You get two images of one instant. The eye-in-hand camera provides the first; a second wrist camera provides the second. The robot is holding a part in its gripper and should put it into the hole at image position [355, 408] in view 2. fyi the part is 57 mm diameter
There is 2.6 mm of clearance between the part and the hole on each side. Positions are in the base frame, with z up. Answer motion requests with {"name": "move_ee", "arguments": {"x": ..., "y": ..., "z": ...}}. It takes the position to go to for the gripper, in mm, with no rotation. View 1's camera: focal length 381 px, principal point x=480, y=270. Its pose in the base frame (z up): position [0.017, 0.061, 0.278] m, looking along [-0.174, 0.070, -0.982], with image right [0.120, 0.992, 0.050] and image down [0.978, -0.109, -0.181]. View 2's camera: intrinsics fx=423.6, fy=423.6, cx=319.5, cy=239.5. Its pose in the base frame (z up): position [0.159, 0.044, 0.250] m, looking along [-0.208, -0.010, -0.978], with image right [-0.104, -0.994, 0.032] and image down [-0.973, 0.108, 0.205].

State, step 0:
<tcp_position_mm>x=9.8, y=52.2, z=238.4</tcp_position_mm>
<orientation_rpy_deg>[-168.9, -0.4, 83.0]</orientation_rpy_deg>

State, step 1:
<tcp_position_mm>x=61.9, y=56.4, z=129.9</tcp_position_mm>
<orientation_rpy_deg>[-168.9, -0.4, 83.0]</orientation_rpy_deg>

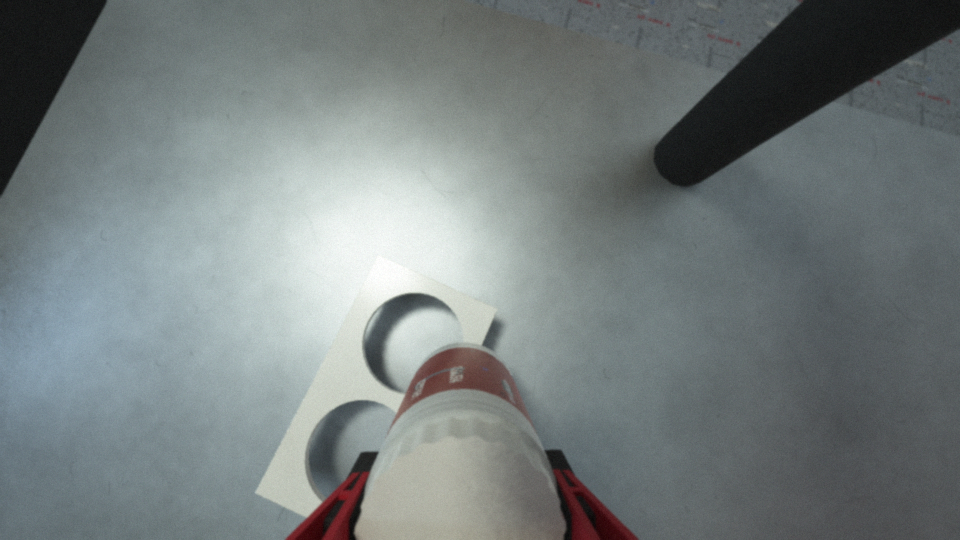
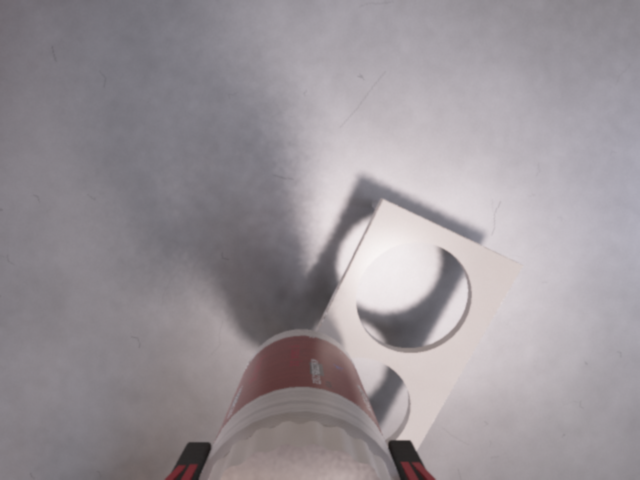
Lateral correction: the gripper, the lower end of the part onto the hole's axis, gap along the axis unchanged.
{"name": "move_ee", "arguments": {"x": 31.2, "y": 29.2, "z": 129.9}}

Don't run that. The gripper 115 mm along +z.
{"name": "move_ee", "arguments": {"x": 61.9, "y": 56.4, "z": 244.9}}

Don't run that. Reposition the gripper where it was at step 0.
{"name": "move_ee", "arguments": {"x": 9.8, "y": 52.2, "z": 238.4}}
